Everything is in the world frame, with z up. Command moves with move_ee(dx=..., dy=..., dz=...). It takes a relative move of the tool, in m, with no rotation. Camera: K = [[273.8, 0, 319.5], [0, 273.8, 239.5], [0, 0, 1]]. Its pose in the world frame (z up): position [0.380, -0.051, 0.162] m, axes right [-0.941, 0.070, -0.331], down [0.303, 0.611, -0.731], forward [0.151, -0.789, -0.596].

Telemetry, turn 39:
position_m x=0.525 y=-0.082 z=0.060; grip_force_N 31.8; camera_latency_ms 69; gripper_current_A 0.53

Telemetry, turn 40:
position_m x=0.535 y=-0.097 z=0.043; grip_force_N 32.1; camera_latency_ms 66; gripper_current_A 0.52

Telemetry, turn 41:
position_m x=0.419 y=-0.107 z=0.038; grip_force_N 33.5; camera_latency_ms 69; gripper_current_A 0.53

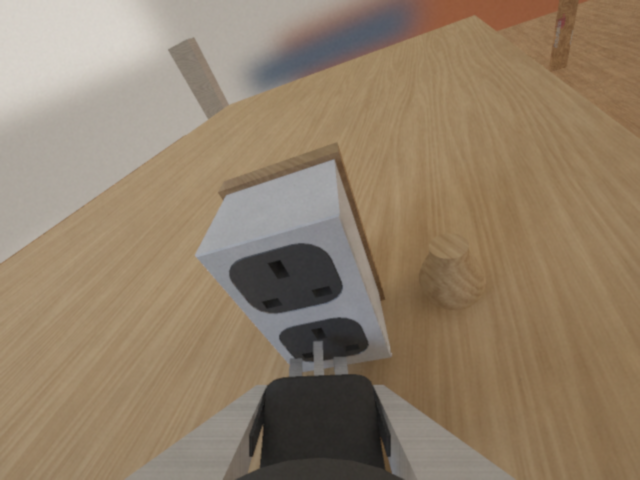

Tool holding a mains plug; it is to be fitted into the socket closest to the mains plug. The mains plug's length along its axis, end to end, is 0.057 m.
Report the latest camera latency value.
69 ms
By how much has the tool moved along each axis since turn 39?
x=-0.106 y=-0.025 z=-0.022
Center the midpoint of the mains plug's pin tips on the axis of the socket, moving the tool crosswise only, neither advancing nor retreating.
move_ee(dx=-0.004, dy=0.000, dz=0.001)
